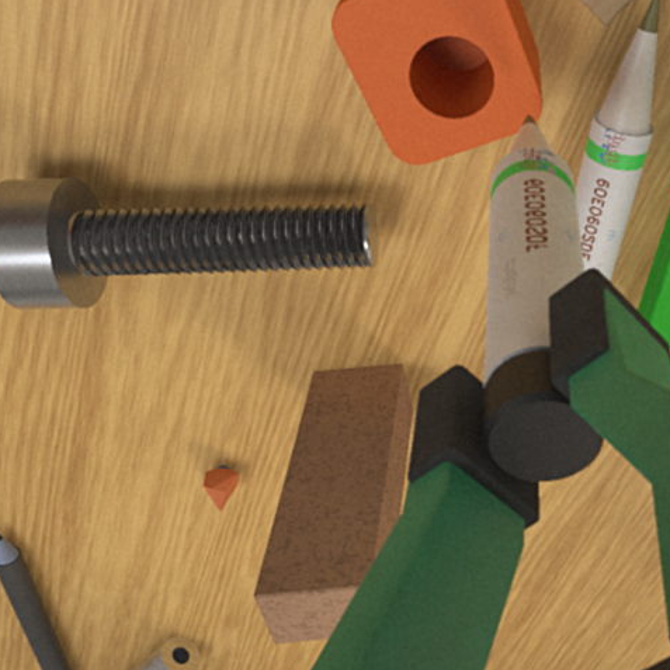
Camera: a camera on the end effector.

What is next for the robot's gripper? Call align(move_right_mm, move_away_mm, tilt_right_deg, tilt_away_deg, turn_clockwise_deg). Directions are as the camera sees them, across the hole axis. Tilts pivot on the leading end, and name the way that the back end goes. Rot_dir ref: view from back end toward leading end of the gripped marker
align(-19.5, -5.1, 0, 0, 0)

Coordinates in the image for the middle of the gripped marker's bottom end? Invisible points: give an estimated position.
[529, 118]

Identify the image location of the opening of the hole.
[451, 78]

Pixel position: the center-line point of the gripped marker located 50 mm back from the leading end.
[533, 216]

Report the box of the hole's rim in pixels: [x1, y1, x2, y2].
[408, 36, 494, 118]

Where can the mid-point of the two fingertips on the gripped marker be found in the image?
[542, 368]

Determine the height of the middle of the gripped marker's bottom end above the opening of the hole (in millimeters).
9.3 mm

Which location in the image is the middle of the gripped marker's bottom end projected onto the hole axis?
[450, 92]

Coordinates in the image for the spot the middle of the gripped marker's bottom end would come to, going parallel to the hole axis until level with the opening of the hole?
[528, 103]

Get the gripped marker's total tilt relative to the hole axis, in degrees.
0°
